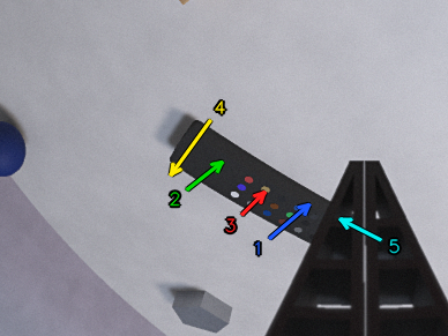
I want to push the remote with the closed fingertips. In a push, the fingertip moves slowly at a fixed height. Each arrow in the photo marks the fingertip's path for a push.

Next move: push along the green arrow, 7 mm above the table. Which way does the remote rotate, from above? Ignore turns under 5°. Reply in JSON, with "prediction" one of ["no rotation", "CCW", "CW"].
{"prediction": "CW"}
